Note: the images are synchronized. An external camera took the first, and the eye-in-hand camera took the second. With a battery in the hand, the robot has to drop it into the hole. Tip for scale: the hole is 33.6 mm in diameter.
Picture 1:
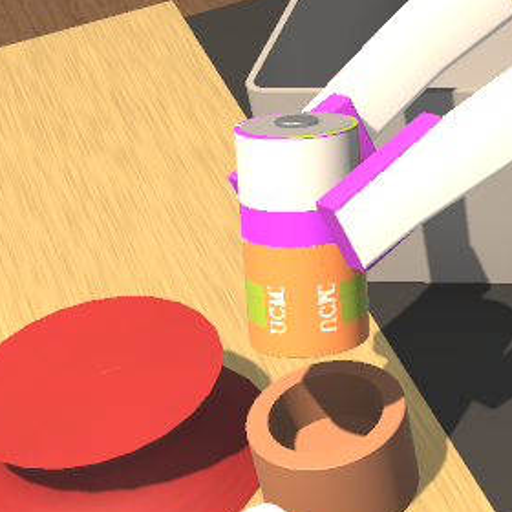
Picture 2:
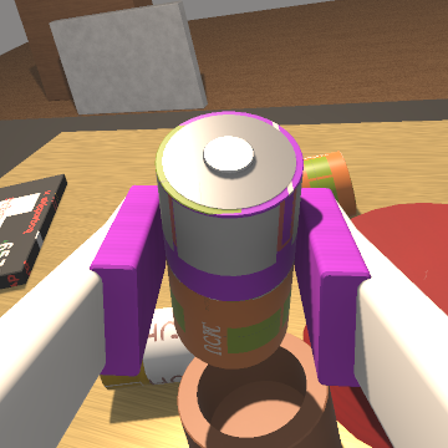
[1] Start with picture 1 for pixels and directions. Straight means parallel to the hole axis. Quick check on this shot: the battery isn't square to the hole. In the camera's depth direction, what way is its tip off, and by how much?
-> Toward the camera, 19°
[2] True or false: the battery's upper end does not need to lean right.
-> true
